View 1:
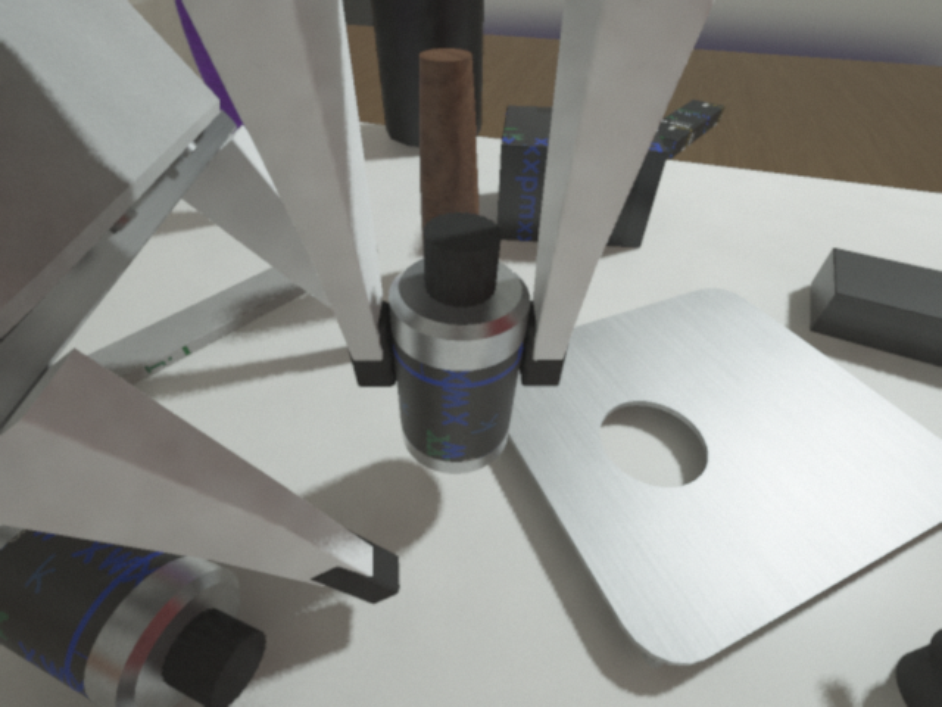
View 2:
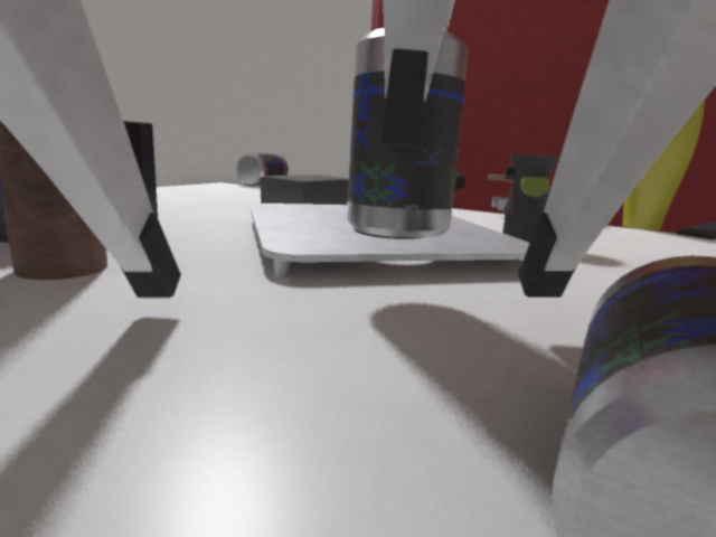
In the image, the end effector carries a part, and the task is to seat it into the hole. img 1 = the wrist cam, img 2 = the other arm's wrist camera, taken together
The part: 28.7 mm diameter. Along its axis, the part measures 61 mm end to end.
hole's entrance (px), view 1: (653, 440)
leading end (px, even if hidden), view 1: (454, 432)
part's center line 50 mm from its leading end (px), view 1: (460, 280)
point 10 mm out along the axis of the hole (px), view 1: (663, 419)
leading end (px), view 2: (397, 230)
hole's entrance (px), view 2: (391, 231)
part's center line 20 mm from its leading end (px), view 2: (403, 156)
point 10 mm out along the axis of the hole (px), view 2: (393, 207)
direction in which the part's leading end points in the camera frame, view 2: [-0.06, 0.97, 0.22]
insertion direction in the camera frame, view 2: [-0.05, 0.96, 0.26]
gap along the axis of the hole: 11.0 mm
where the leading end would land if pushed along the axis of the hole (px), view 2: (394, 268)
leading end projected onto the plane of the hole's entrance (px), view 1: (455, 454)
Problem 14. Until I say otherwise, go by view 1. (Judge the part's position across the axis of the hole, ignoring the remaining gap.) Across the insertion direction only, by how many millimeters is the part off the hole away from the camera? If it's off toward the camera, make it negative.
-22.9 mm
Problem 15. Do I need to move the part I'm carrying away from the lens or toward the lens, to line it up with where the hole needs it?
I need to move it away from the lens.
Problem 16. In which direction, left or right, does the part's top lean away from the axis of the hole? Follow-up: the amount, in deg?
right, 2°
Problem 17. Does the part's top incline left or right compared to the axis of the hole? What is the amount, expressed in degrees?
right, 2°
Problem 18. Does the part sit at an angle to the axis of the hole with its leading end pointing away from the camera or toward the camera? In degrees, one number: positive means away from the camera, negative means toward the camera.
-1
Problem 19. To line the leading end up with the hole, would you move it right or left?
right
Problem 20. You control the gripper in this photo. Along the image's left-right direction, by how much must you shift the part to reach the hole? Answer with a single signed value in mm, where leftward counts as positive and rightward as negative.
-54.2 mm
